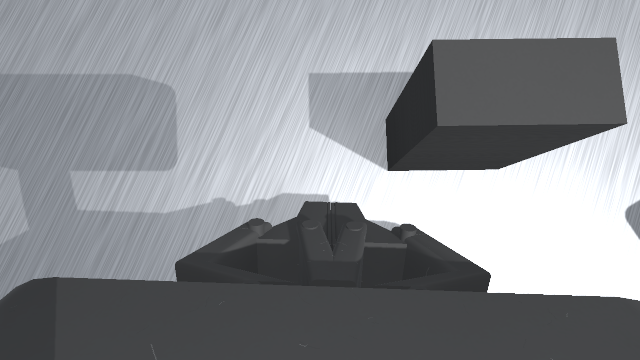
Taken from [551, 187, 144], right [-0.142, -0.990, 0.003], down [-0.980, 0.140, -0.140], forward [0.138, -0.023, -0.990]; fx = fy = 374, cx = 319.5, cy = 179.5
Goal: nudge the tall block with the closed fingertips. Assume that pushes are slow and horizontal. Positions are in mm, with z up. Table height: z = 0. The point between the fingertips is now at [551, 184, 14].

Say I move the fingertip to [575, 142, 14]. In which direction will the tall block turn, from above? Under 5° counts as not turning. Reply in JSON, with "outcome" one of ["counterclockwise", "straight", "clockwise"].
{"outcome": "clockwise"}

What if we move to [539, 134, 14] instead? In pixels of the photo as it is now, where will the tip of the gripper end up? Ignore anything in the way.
[476, 243]

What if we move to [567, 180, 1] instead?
[330, 188]

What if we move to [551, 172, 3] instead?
[359, 225]

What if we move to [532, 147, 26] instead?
[457, 275]
